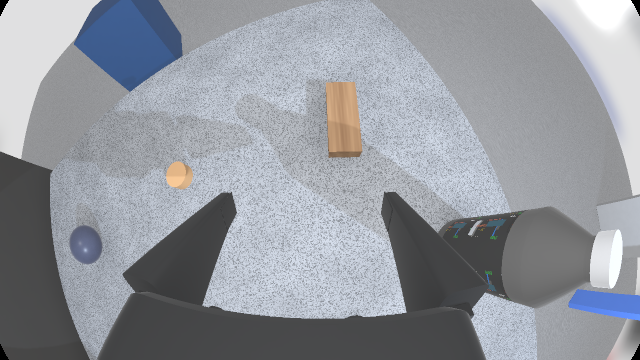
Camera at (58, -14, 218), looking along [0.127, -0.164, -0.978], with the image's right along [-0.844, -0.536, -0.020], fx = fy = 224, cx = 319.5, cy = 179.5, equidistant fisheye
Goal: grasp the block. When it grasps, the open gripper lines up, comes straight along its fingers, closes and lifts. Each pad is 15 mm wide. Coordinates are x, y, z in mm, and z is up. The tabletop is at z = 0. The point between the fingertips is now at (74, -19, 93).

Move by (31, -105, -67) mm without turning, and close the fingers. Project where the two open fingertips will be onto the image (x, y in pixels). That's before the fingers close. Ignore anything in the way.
(300, 103) and (386, 104)

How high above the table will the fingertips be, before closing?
26 mm

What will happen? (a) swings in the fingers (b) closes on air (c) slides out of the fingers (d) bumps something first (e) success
b
